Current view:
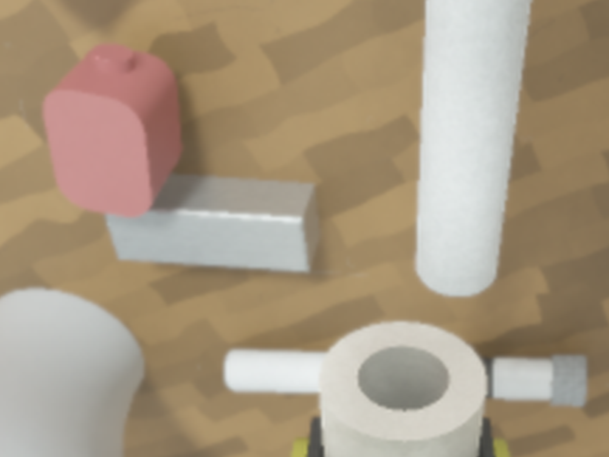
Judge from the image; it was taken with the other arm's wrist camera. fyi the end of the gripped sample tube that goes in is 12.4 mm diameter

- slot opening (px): x=403, y=377
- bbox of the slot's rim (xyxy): [357, 346, 449, 410]
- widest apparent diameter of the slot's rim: 92 px
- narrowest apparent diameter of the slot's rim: 65 px
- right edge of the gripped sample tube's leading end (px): x=491, y=276
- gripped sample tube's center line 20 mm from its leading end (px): x=465, y=157
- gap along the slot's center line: 12 mm
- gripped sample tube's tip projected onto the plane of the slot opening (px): x=451, y=330

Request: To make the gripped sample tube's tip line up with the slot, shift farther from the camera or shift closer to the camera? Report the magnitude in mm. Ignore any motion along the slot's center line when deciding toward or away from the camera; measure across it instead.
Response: 12 mm closer

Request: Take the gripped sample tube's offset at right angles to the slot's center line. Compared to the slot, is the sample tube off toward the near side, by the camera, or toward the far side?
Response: Toward the far side, 12 mm.
